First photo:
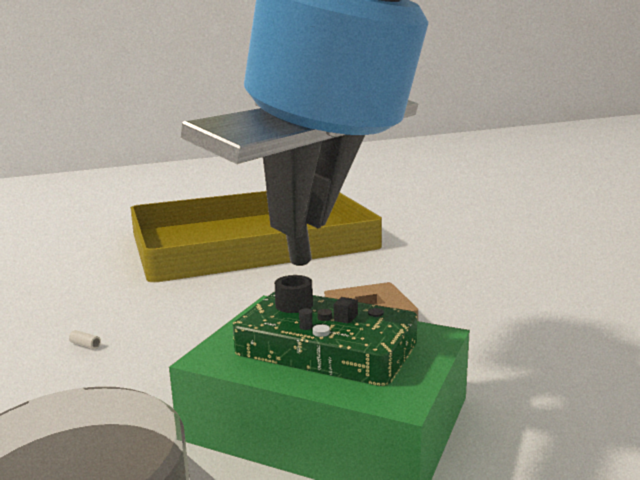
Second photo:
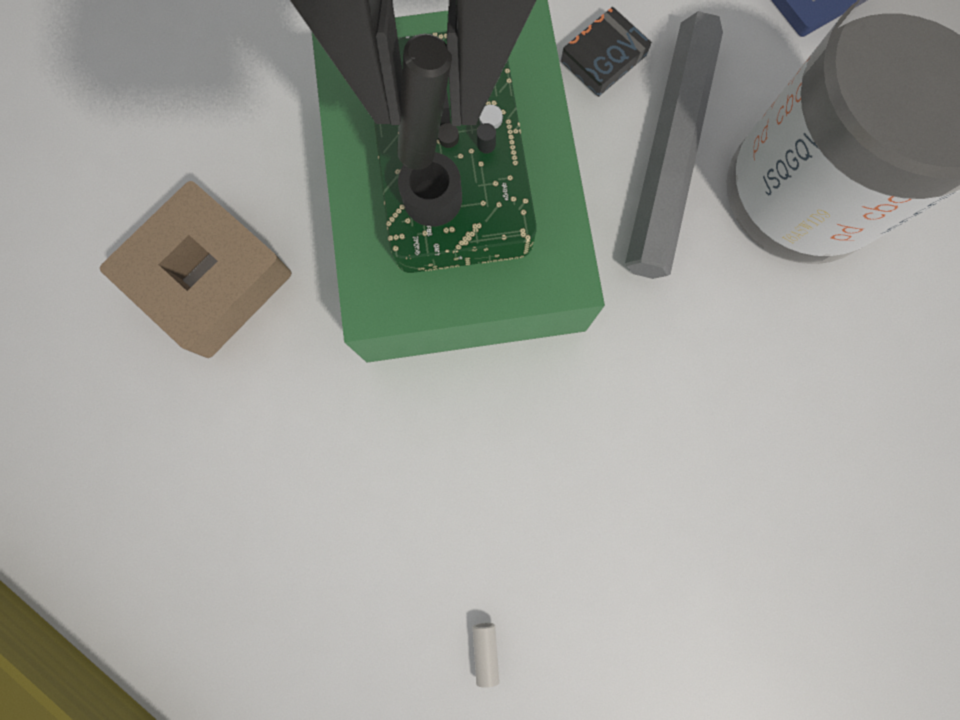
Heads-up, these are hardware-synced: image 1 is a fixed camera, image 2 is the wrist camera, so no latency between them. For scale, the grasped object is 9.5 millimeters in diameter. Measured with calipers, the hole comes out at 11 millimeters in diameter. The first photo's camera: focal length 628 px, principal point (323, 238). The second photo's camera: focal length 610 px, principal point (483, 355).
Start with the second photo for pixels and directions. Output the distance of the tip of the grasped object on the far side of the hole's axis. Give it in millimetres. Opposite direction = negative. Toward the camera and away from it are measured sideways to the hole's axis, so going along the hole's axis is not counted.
3.3

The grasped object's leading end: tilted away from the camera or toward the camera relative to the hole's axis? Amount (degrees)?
away, 2°

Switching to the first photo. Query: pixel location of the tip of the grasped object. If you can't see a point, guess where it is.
(301, 261)

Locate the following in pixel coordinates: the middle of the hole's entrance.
(293, 281)

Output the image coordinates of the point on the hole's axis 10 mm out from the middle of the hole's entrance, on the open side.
(292, 260)

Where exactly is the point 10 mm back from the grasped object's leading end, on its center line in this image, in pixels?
(298, 241)

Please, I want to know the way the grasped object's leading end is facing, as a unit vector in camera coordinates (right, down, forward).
[0.11, 0.89, 0.45]

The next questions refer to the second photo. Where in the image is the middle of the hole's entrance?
(429, 180)

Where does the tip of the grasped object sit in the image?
(415, 154)

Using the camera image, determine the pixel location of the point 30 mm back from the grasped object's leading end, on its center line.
(424, 82)

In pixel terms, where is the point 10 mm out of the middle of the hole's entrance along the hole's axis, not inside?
(425, 162)

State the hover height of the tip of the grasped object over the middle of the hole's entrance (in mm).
9.0 mm

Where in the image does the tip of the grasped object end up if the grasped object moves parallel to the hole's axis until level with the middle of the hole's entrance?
(419, 171)

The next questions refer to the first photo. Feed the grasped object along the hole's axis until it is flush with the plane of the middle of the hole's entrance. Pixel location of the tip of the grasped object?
(302, 280)

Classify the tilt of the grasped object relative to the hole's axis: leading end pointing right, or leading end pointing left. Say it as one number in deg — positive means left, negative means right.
-6

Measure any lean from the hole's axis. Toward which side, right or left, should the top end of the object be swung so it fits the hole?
right

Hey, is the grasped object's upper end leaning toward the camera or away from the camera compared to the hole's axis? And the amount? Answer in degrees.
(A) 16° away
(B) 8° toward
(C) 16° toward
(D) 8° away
B
